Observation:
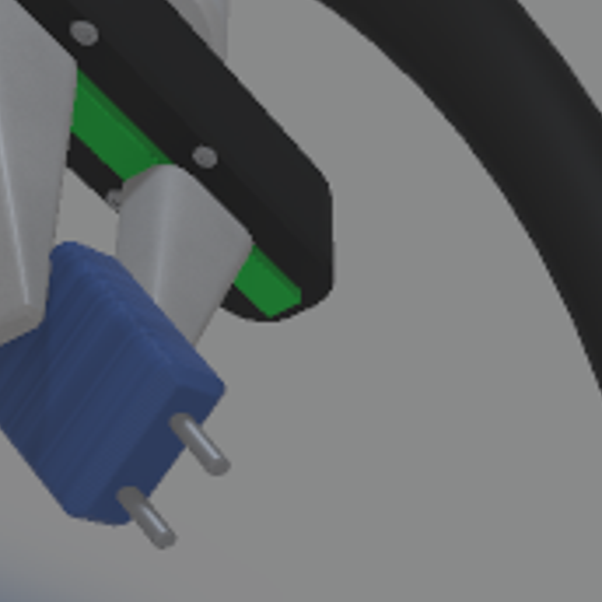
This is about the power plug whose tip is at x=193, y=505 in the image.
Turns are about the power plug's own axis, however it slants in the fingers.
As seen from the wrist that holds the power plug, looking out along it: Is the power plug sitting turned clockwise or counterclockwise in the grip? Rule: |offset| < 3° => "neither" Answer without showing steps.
Clockwise
